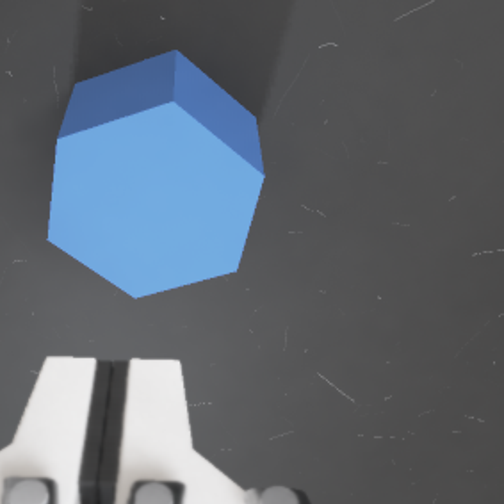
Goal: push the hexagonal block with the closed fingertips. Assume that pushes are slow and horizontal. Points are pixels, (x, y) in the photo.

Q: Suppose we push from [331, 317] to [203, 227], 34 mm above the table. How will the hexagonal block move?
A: It slides along with almost no turn.
